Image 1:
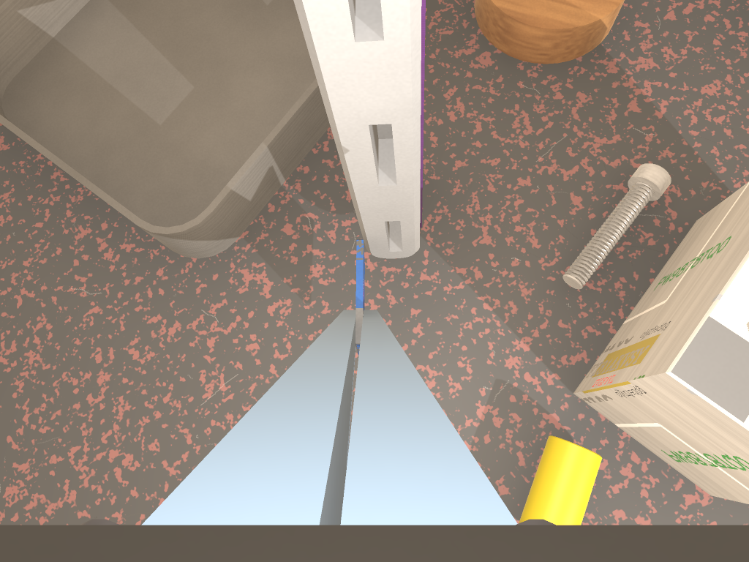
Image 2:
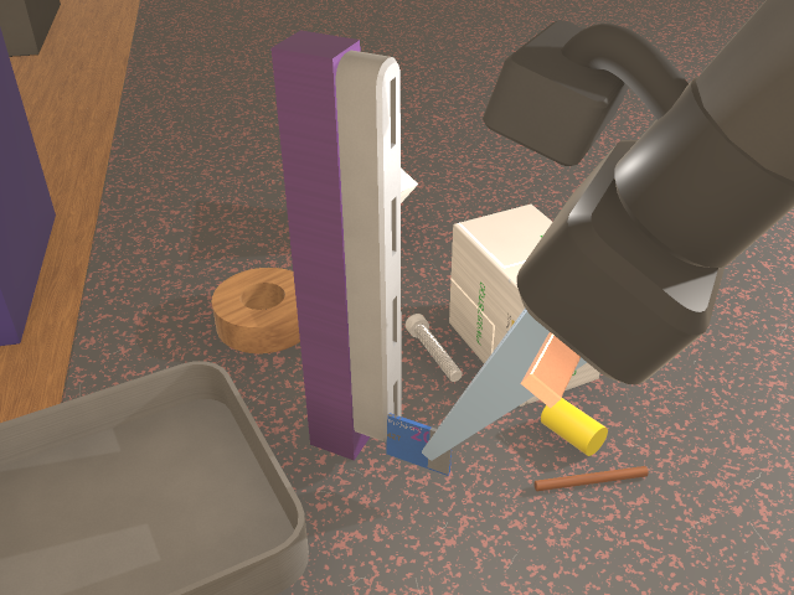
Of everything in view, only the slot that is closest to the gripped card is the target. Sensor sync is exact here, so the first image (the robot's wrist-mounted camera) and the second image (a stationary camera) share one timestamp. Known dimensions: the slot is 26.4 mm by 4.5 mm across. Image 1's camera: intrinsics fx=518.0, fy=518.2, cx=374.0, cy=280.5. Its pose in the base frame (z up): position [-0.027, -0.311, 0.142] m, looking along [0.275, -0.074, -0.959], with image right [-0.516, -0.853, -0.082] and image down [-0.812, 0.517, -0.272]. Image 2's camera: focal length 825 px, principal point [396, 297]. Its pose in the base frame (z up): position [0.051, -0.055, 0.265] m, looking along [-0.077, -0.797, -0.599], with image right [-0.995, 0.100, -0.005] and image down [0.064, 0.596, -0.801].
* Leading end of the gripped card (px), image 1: [360, 252]
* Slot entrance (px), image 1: [394, 237]
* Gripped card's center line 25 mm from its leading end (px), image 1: [360, 327]
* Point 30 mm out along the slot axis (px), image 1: [395, 333]
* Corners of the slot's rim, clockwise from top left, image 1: [384, 221], [400, 220], [402, 251], [389, 251]
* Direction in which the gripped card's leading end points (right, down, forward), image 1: [0.00, -0.96, 0.27]
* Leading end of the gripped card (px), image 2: [387, 433]
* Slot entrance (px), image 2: [395, 403]
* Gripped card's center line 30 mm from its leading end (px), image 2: [446, 454]
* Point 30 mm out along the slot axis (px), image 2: [454, 422]
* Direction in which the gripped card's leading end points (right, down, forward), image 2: [-0.90, -0.25, 0.35]
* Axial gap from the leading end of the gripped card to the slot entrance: 1 mm
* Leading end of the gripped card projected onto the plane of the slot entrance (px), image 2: [385, 432]
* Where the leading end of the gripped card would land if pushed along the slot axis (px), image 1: [361, 248]
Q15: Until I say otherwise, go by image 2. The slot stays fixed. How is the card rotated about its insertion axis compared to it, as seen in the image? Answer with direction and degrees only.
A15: clockwise 5 degrees
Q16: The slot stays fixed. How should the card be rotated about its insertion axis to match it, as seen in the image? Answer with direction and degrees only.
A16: counterclockwise 5 degrees
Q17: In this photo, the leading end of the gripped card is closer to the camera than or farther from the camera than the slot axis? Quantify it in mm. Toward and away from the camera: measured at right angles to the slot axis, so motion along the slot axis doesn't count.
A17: Closer, 1 mm
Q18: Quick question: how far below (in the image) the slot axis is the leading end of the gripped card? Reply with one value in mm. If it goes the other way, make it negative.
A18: +15
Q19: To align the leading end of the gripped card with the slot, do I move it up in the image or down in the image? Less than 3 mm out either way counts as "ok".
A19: Up
